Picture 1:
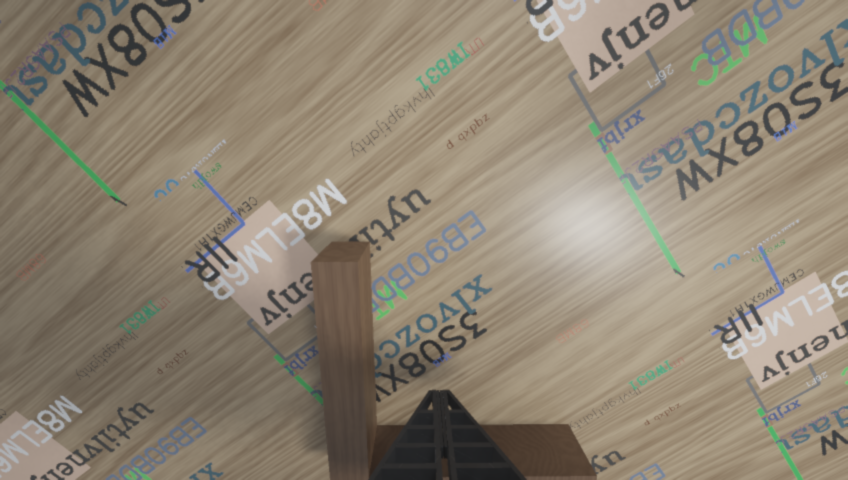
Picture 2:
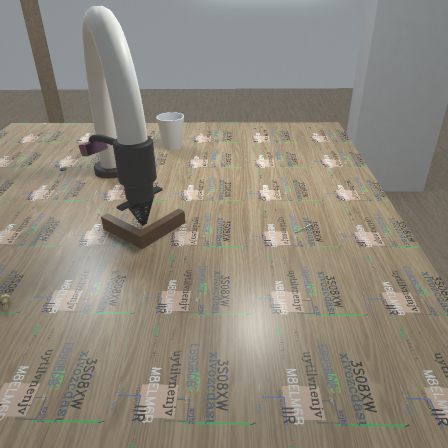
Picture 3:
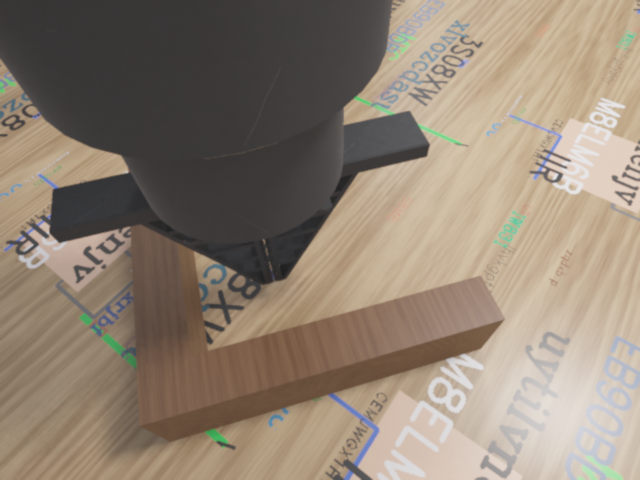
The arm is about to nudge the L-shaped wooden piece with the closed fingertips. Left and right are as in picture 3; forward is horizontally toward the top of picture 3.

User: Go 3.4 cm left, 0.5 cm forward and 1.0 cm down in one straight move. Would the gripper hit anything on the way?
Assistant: Yes.
